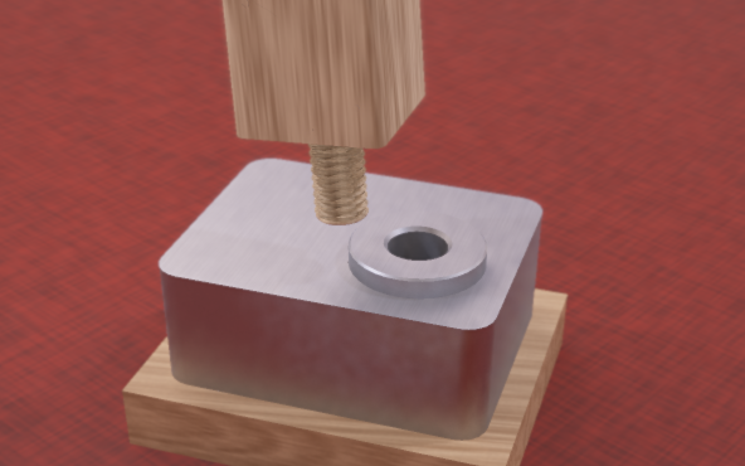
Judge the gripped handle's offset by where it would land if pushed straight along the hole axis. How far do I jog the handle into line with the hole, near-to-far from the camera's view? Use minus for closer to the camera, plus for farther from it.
+2.6 mm

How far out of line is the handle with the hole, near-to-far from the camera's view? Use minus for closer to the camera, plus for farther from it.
-2.6 mm

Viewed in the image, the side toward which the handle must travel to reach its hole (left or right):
Right

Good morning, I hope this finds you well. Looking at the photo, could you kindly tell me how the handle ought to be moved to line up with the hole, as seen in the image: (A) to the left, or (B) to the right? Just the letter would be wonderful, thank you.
B

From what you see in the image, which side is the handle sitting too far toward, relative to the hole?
The left

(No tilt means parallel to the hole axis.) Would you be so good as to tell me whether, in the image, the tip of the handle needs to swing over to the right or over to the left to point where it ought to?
It needs to swing 3.8° over to the left.

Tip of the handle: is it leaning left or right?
Right.

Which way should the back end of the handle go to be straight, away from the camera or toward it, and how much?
Toward the camera, 2.7 degrees.

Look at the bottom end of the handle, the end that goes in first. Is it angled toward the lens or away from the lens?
toward

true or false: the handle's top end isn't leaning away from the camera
false
